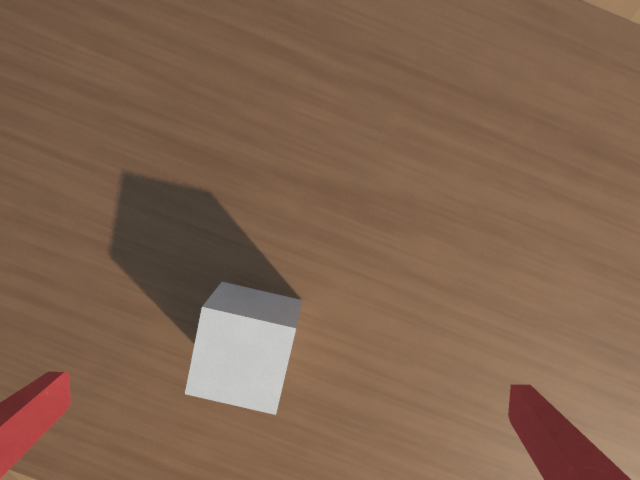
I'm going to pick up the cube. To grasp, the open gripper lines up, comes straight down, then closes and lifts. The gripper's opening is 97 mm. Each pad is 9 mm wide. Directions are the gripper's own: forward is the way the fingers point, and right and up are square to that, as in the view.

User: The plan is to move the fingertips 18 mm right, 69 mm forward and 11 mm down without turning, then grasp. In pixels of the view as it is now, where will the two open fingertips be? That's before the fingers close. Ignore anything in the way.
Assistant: (216, 329) and (497, 336)

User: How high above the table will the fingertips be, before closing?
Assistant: 15 mm

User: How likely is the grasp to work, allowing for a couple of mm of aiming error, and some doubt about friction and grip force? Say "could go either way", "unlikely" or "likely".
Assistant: unlikely

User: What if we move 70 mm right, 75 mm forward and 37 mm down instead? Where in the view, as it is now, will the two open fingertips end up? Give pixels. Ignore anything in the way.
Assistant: (364, 395) and (633, 402)

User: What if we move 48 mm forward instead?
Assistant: (143, 317) and (461, 325)

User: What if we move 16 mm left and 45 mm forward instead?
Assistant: (88, 319) and (410, 327)

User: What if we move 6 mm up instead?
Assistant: (67, 361) and (511, 373)
